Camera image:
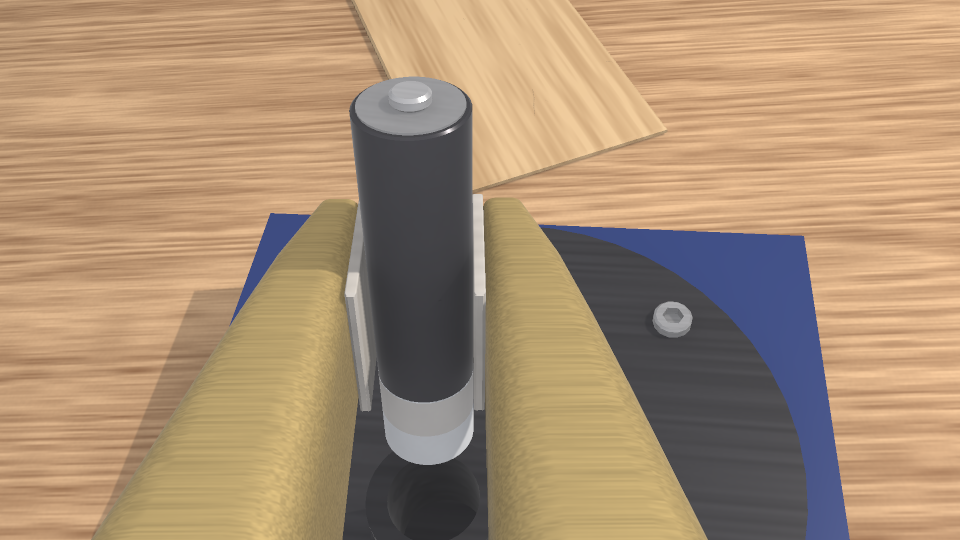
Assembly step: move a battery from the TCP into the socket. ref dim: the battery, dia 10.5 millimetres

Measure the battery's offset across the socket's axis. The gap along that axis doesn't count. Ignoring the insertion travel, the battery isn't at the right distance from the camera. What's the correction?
Bring it closer to the camera.
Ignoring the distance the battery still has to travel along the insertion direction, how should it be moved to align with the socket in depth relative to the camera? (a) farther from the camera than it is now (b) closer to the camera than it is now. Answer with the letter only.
b
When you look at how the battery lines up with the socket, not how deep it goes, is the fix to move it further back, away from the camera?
No
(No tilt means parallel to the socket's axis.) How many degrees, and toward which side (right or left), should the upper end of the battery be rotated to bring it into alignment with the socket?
6.6° to the left
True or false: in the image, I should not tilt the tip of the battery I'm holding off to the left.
True
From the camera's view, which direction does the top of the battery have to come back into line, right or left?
Left
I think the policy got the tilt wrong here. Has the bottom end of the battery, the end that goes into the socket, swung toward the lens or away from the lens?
toward
